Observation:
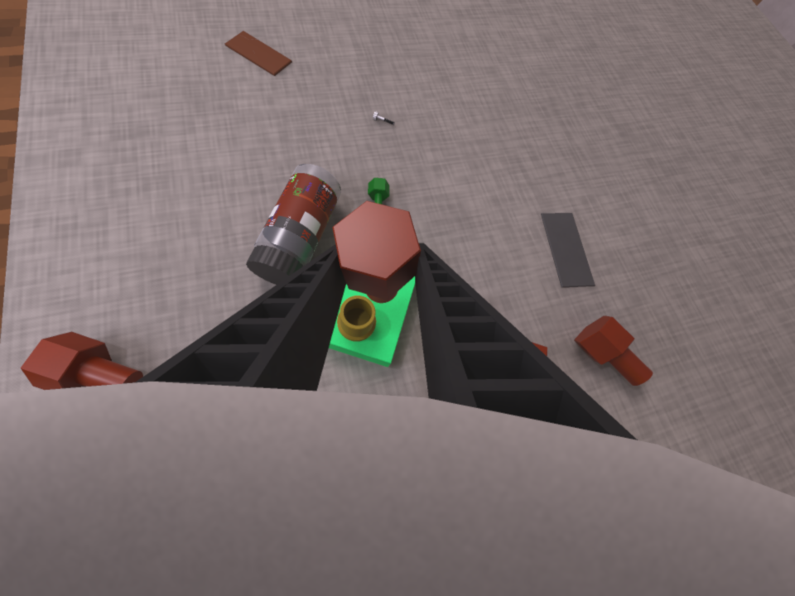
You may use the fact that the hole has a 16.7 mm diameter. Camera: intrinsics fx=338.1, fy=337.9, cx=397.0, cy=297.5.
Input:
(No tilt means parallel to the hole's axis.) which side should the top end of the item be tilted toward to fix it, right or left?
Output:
right

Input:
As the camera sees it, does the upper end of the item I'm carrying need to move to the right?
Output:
Yes

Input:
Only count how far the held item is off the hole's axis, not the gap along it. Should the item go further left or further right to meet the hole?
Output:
left

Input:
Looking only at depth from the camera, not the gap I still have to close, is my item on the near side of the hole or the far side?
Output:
It's on the far side.
